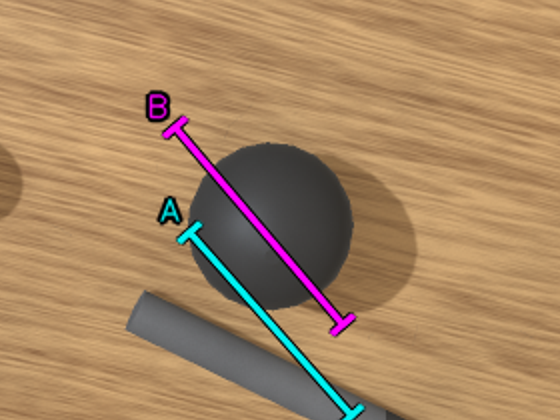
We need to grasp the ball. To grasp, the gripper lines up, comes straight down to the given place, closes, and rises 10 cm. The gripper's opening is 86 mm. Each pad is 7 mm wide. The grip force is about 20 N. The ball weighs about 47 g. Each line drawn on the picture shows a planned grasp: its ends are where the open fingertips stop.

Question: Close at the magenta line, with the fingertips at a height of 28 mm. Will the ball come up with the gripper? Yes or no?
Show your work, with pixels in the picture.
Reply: Open fingertips: (175, 127) and (342, 324)
Way in: clear.
The fingers overlap it by 25 mm from their tips.
Width at the pads: 52 mm
Once gripped, the pads press on it about 10° from head-on.
Weight: about 47 g
Center of mass: (270, 227), 2 mm horizontally from the middle of where it's gripped
The pads can hold that.
Answer: Yes
